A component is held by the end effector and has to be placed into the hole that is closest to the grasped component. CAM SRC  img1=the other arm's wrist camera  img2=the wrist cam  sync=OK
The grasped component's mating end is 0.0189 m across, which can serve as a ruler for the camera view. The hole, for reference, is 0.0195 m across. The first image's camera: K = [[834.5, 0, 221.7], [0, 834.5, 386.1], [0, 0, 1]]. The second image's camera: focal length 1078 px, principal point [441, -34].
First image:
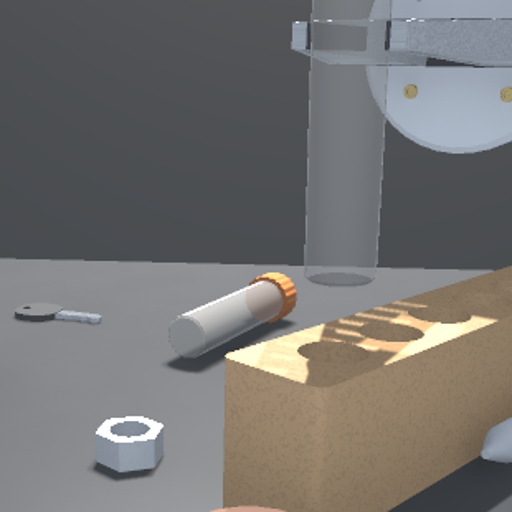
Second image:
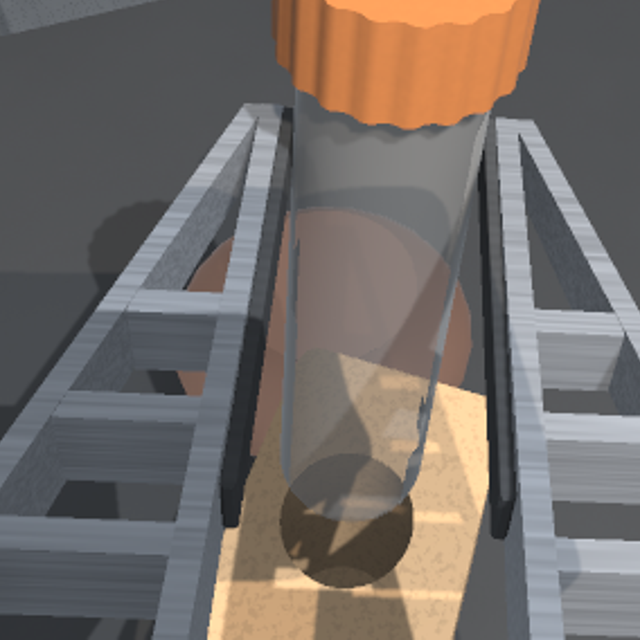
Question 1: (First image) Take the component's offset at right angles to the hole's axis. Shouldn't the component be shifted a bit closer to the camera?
Yes

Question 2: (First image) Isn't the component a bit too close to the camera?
No

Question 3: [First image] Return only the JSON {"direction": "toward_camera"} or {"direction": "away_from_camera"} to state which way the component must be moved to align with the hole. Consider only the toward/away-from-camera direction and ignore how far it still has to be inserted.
{"direction": "toward_camera"}
